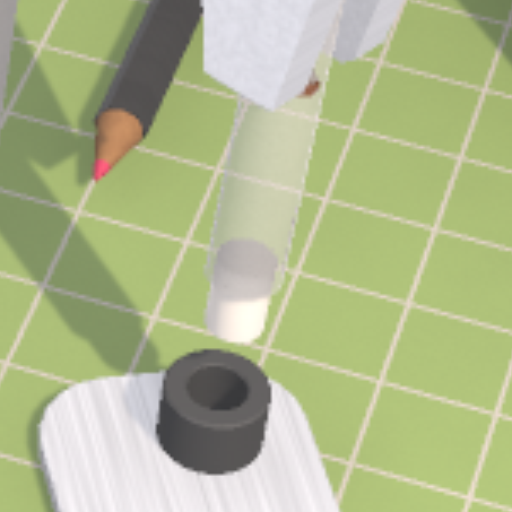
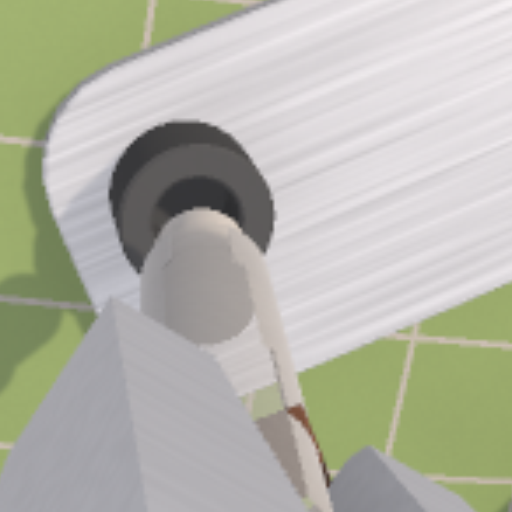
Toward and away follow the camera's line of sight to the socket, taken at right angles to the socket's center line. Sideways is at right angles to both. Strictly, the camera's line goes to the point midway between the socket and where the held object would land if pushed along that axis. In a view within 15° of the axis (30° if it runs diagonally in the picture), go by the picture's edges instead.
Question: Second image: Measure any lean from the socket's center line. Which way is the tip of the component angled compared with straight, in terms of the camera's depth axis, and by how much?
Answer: Away from the camera, 4°
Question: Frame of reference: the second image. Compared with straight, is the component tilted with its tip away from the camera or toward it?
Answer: It's tilted with its tip away from the camera.
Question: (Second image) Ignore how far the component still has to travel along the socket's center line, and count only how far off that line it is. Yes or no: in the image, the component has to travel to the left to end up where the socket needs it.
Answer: No
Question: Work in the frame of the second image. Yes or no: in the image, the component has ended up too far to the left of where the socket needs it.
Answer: Yes
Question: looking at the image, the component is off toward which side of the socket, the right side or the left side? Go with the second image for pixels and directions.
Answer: the left side
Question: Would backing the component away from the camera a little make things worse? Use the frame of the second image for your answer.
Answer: No
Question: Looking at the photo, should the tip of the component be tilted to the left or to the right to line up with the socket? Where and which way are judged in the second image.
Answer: To the left.
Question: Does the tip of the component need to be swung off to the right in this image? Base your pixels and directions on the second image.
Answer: No.
